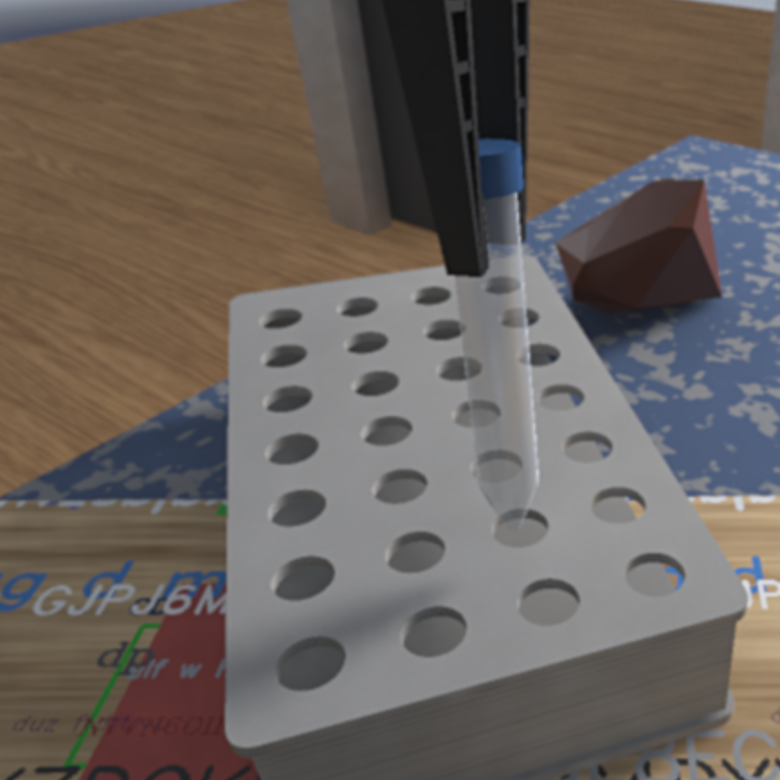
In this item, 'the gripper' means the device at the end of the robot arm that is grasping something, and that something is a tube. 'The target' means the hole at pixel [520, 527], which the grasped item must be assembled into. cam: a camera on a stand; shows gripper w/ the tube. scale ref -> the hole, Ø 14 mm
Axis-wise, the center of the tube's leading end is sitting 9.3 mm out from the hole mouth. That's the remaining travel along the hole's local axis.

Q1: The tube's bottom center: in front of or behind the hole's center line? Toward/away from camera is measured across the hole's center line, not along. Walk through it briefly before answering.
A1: Bottom at x=513, y=526, hole at x=520, y=527
Gap along the axis ≈ 9.3 mm
Pushed straight in, it lands at x=515, y=555
Its miss has a component of 27.5 px toward the viewer
Scale that way ≈ 2.89 px/mm
Offset = 27.5 / 2.89 = 9.5 mm
Final answer: in front

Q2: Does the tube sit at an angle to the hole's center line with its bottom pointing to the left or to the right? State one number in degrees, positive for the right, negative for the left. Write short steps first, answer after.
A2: Bottom at x=513, y=526
50 mm back along its center line: x=493, y=323
If it were straight, that would be at x=496, y=338
The difference has a component of 2.0 px to the left
At about 5.06 px/mm, that's 2.0 / 5.06 = 0.4 mm
Its rear end leans asin(0.4 / 50) = 0° that way
Final answer: 0

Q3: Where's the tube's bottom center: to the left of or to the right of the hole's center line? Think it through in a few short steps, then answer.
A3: Bottom at x=513, y=526, hole at x=520, y=527
Gap along the axis ≈ 9.3 mm
Pushed straight in, it lands at x=515, y=555
Its miss has a component of 6.7 px to the left
Scale that way ≈ 4.2 px/mm
Offset = 6.7 / 4.2 = 1.6 mm
Final answer: left

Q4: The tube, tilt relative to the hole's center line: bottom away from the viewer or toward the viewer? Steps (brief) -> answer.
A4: Bottom at x=513, y=526
50 mm back along its center line: x=493, y=323
If it were straight, that would be at x=496, y=338
The difference has a component of 17.6 px away from the viewer
At about 2.5 px/mm, that's 17.6 / 2.5 = 7.0 mm
Its rear end leans asin(7.0 / 50) = 8° that way, so its bottom points toward the viewer
Final answer: toward

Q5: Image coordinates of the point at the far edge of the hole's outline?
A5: x=518, y=508

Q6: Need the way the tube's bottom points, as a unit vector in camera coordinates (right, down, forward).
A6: [0.02, 0.88, 0.47]
